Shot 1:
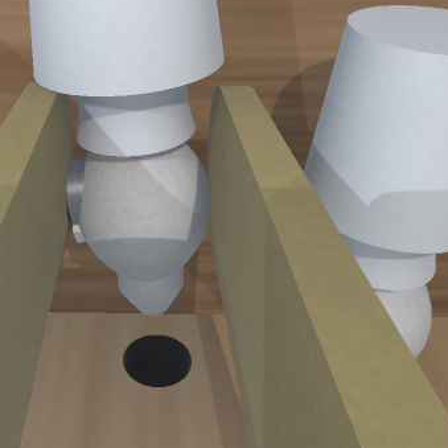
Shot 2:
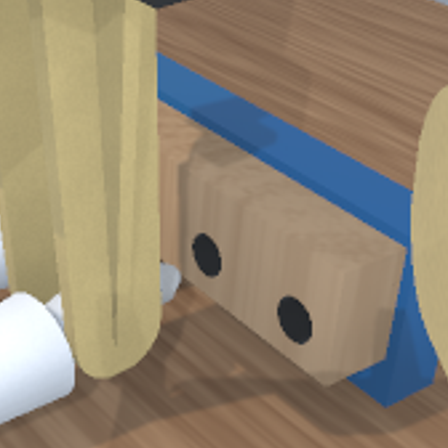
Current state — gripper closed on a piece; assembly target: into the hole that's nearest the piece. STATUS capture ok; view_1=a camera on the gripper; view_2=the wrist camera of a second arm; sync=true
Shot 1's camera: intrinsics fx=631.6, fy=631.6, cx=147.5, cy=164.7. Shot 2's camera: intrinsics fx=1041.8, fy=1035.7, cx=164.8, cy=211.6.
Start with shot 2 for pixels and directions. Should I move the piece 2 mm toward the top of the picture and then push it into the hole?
Not yet. Swing the piece's rear end 7° toward the top of the picture and 2° to the far side, pivoting on its tip. Then make that move, and guide it straight in.
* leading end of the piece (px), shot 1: [153, 305]
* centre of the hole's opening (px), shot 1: [157, 359]
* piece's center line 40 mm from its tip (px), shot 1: [128, 54]
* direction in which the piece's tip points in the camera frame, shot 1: [0.09, 0.90, 0.43]
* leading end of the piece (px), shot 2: [173, 274]
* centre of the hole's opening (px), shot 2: [206, 255]
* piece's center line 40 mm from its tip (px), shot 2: [35, 347]
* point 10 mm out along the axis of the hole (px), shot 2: [173, 267]
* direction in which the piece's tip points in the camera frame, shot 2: [0.74, -0.36, 0.57]
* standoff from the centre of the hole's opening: 10 mm
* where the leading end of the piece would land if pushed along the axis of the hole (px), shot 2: [208, 261]
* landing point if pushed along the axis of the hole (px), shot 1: [152, 353]
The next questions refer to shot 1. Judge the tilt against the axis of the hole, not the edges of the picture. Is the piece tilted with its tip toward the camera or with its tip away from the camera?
It's tilted 4° with its tip toward the camera.
